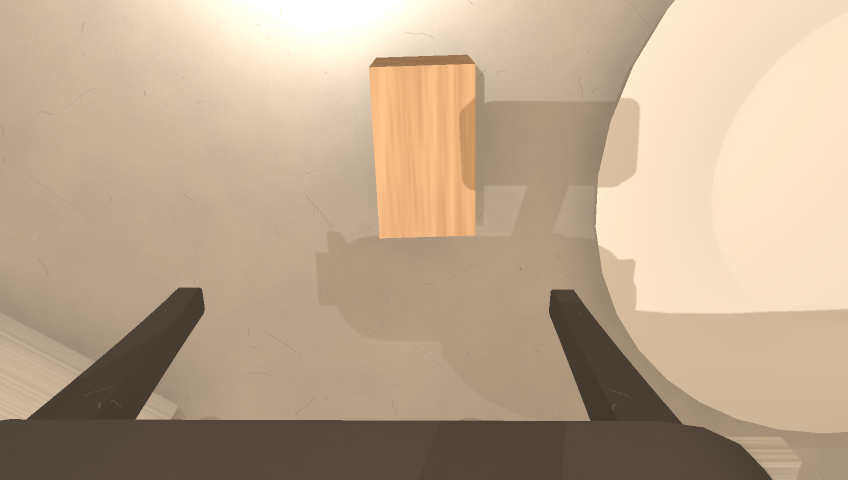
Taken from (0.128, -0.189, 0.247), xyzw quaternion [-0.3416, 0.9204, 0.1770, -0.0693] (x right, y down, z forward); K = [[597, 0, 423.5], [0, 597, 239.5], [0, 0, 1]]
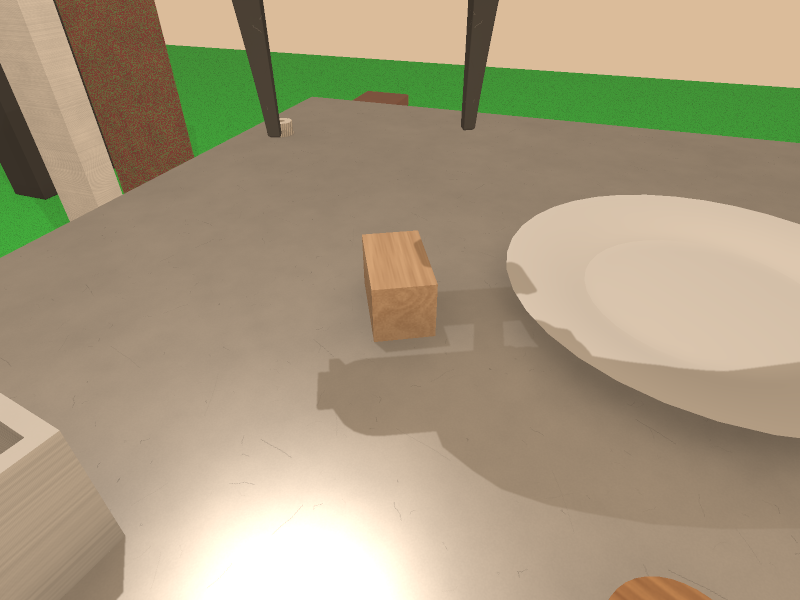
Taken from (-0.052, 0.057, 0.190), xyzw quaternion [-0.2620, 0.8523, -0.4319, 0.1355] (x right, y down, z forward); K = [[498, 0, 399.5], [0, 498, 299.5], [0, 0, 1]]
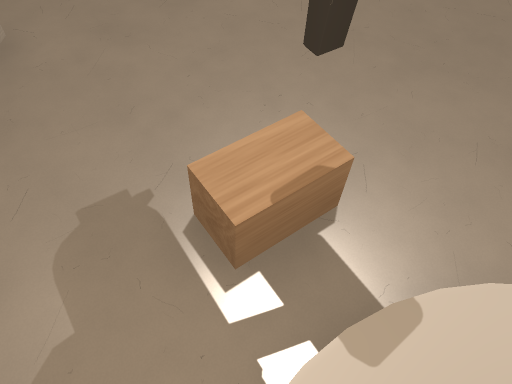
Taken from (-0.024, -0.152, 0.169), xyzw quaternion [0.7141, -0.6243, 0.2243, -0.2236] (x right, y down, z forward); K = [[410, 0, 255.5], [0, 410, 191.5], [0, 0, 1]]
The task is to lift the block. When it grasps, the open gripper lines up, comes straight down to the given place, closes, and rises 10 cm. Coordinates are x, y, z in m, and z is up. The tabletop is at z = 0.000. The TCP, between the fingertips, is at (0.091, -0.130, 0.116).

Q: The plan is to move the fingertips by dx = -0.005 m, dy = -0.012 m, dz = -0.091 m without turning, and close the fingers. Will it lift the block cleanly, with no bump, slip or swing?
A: Yes
